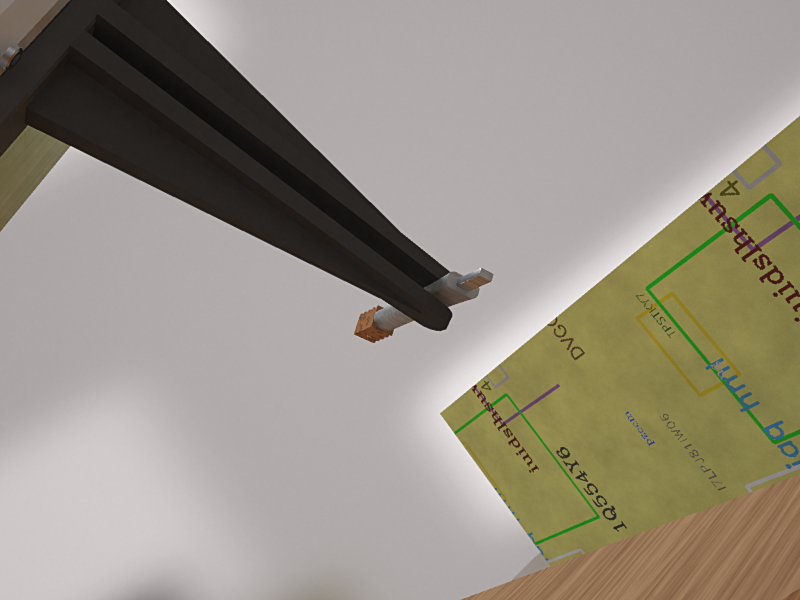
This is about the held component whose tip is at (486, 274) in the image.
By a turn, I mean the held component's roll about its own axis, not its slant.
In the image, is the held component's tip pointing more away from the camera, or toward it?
Toward

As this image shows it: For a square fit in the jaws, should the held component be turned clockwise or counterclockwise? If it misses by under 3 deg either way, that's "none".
Clockwise

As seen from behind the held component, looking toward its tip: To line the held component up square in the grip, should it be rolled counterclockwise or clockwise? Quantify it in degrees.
Counterclockwise, 9 deg
